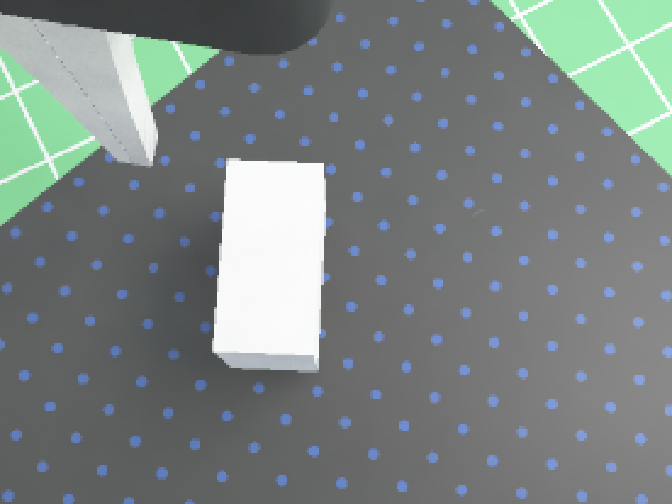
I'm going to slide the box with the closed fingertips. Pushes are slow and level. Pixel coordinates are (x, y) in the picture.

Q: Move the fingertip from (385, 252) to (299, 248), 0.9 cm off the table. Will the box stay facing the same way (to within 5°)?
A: No
